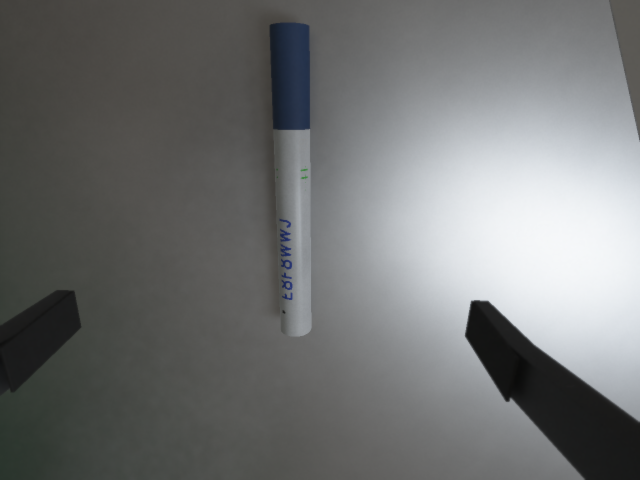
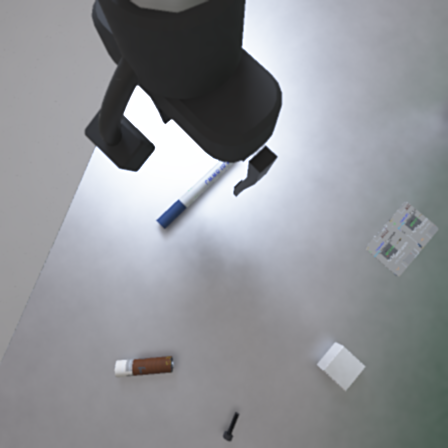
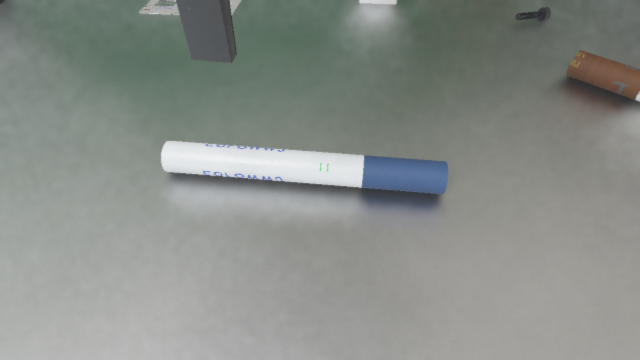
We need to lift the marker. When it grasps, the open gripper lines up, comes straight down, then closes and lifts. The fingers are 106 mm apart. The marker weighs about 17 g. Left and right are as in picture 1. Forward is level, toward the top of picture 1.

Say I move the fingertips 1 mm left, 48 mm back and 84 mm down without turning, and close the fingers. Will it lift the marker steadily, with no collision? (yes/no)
yes

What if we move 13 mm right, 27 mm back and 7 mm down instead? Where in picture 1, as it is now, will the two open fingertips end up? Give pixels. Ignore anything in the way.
(150, 373) and (489, 380)

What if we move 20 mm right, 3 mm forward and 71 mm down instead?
(214, 221) and (455, 228)
